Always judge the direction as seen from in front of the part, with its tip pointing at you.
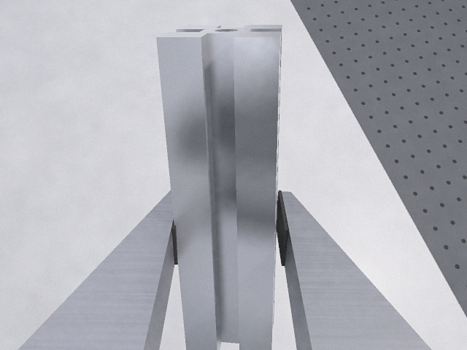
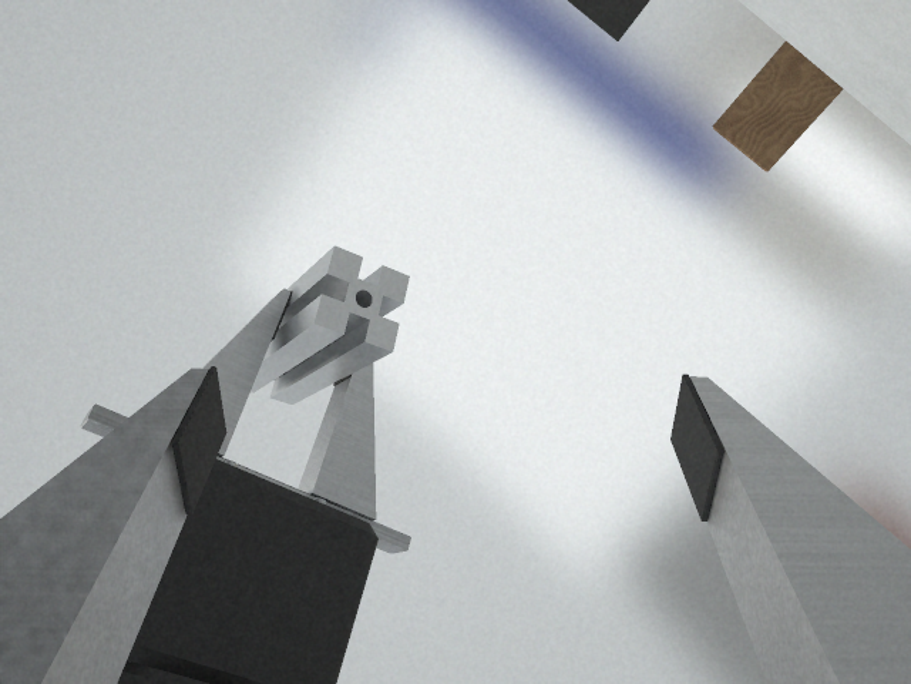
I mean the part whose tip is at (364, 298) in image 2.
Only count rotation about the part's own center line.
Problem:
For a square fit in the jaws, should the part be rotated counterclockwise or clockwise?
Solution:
clockwise
